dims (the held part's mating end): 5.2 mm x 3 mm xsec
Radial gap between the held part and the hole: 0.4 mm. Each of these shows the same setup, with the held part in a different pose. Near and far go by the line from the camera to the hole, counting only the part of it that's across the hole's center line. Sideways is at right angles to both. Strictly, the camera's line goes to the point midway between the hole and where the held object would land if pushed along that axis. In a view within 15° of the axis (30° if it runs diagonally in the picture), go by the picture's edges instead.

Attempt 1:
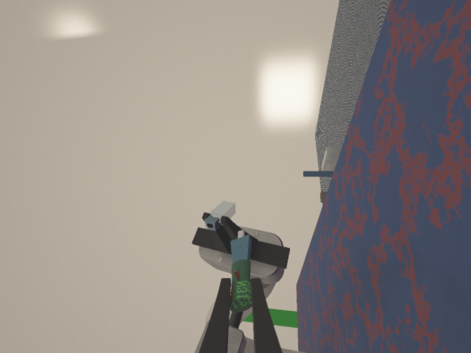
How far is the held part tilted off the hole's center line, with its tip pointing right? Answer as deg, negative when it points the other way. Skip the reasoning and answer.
-16.5
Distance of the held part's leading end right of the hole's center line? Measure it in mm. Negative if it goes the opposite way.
23.1
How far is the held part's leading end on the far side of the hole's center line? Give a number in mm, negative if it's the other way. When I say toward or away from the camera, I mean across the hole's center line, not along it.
-20.1

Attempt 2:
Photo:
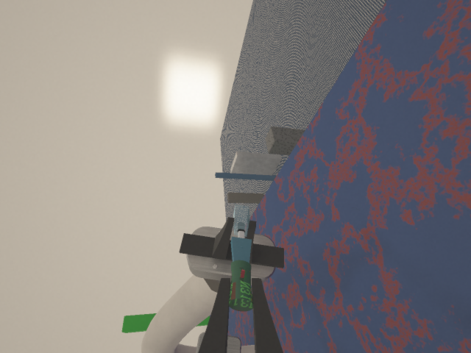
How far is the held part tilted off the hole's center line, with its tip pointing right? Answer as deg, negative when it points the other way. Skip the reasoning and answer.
0.0
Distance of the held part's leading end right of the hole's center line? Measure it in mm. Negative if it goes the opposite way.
0.1
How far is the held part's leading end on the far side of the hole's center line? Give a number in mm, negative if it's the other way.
0.1

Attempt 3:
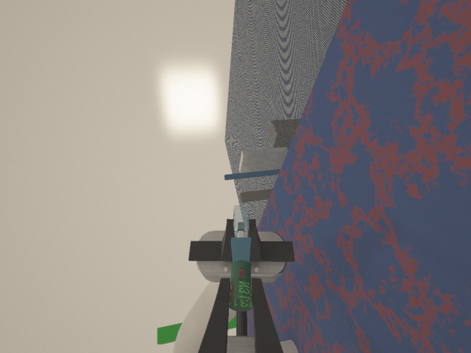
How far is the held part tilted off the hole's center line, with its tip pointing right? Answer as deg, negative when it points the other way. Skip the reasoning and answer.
0.0
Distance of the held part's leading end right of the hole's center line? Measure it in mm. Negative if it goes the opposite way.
0.0
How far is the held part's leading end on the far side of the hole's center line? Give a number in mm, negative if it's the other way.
0.0

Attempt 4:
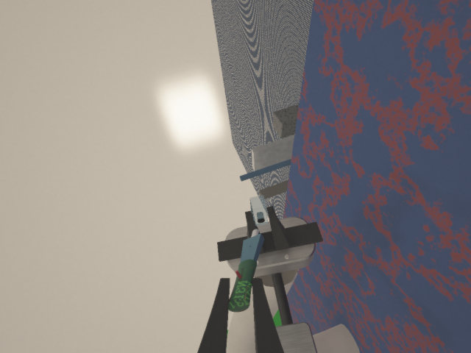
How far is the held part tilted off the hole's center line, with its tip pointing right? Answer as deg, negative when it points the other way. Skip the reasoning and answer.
10.7
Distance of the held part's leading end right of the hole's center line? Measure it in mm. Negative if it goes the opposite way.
-5.4
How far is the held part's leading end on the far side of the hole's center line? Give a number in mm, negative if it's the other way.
5.0
